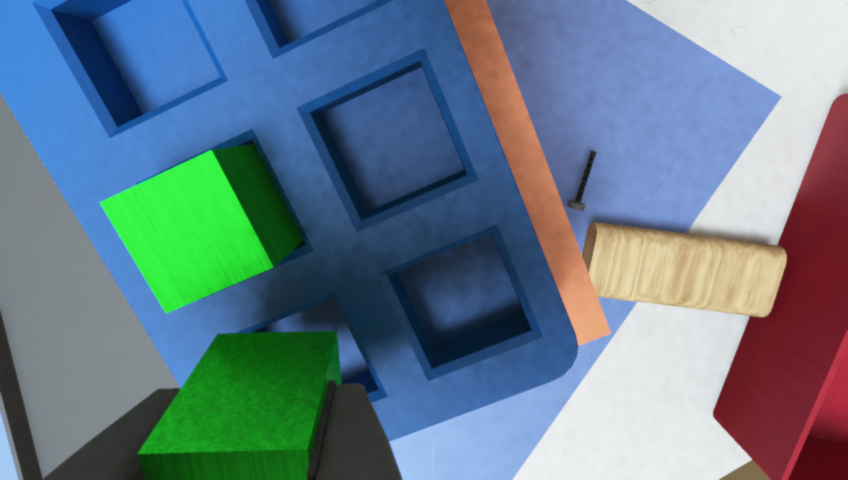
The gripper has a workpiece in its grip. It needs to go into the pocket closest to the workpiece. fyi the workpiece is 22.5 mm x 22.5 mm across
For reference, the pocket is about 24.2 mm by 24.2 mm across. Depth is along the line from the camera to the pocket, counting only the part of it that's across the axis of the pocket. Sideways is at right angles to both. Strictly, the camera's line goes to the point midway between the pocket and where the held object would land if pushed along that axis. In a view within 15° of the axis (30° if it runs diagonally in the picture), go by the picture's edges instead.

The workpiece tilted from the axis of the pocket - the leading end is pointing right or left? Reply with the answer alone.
left
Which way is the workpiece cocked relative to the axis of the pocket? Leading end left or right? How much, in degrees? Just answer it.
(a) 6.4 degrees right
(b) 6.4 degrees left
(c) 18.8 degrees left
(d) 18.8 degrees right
b
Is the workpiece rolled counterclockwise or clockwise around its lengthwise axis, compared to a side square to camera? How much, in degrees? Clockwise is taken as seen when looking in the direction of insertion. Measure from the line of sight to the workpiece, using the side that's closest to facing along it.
counterclockwise, 22.8 degrees
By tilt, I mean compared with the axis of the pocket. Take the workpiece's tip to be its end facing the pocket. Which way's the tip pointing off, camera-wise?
Toward the camera.
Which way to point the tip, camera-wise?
Away from the camera.
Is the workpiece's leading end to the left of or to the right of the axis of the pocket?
left
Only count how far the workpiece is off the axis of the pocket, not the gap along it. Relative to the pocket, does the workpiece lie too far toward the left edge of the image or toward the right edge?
It lies too far toward the left edge.
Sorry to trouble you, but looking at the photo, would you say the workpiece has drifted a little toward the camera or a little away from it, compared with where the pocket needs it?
toward
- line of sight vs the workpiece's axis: 39.4 degrees
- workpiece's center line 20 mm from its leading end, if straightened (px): (246, 446)
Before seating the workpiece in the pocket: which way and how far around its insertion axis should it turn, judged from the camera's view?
counterclockwise 23.2°
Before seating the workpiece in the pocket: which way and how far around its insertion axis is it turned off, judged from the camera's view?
clockwise 23.2°
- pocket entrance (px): (307, 367)
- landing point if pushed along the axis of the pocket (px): (300, 352)
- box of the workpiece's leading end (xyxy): [217, 330, 345, 427]
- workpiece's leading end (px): (284, 380)
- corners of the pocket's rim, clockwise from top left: (234, 341), (331, 300), (378, 393), (284, 429)
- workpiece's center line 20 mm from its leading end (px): (254, 460)
